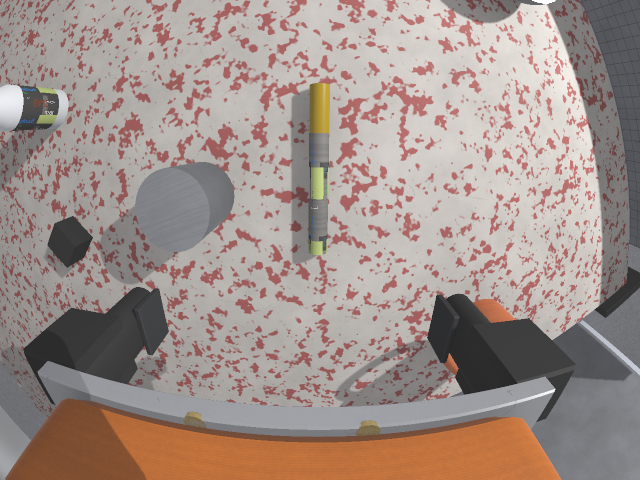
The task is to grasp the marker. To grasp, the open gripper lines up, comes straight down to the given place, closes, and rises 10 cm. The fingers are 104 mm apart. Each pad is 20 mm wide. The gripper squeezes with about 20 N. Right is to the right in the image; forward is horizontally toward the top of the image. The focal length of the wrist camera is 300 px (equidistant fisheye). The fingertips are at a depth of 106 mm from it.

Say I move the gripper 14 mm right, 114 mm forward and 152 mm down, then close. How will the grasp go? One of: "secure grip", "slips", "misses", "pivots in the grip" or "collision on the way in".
secure grip

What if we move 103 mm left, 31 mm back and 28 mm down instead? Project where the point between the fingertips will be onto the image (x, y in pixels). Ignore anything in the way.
(122, 327)

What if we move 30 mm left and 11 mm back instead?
(220, 339)

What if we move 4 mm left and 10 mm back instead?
(285, 340)

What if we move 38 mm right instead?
(398, 316)

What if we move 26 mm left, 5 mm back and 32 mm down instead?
(244, 291)

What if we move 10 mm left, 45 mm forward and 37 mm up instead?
(227, 226)

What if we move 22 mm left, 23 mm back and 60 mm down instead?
(265, 295)
